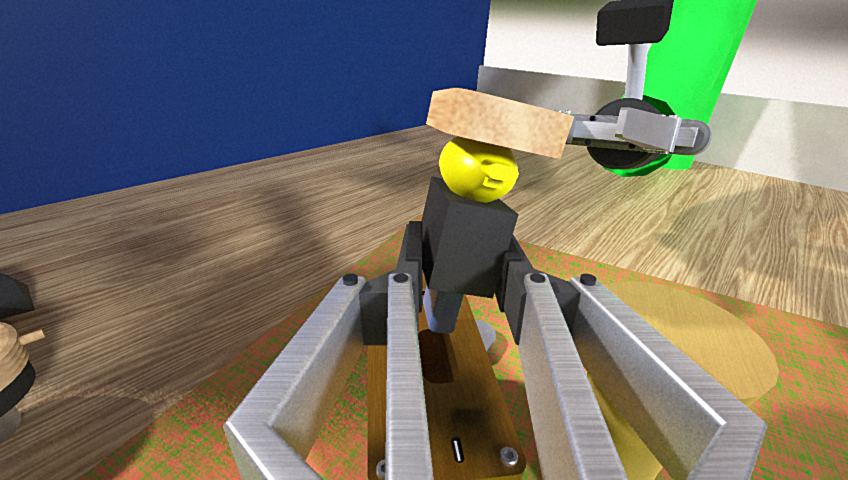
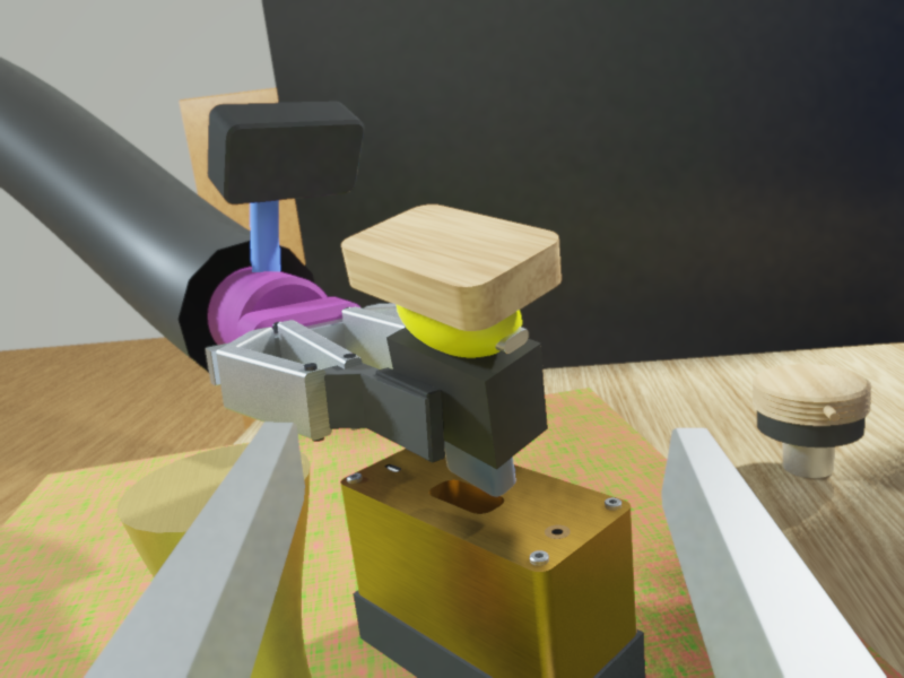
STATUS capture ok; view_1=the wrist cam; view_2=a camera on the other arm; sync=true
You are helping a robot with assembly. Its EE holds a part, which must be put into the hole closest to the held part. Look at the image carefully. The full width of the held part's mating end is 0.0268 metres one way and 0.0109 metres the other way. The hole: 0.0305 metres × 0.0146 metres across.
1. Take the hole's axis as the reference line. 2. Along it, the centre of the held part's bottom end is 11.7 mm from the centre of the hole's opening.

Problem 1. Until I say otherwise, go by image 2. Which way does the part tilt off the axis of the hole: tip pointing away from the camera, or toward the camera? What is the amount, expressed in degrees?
away, 15 degrees
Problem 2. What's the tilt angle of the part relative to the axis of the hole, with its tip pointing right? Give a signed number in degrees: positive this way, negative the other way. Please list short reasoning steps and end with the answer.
Tip at [481, 475]
50 mm back along its center line: [462, 353]
If it were straight, that would be at [466, 337]
The difference has a component of 5.7 px left
At about 3.12 px/mm, that's 5.7 / 3.12 = 1.8 mm
Its top leans asin(1.8 / 50) = 2° that way, so its tip points right
So: 2
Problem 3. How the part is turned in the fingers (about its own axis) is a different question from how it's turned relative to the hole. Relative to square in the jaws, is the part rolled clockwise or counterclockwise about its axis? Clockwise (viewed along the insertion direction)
counterclockwise
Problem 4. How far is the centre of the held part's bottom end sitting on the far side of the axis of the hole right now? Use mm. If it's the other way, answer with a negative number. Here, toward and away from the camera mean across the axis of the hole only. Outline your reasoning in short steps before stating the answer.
Image 2: tip at [481, 475], hole at [465, 496]
Image 1: tip at [437, 316], hole at [437, 353]
Let g be the gap along the axis, d the offset away from image 2's camera, and s the offset to the right in image 2
s ≈ 6.2 mm
In image 2 it looks 6.5 mm out along the axis: 0.88 g + 0.47 d - 0.01 s = 6.5
In image 1 it looks 15.4 mm out along the axis: 0.69 g - 0.62 d + 0.36 s = 15.4
Solving: g = 11.8 mm, d = -8.1 mm
So: -8.1
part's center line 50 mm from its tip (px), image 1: [466, 205]
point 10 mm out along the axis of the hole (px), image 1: [438, 336]
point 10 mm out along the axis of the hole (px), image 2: [462, 471]
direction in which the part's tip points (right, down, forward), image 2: [0.14, 0.85, 0.50]
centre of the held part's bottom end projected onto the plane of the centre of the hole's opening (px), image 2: [484, 505]
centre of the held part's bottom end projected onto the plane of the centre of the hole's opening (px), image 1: [435, 336]
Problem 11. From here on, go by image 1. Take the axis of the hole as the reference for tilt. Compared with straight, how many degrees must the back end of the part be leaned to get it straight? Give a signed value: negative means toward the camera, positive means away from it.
-12°
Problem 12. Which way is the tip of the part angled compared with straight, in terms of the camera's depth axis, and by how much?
Toward the camera, 12°
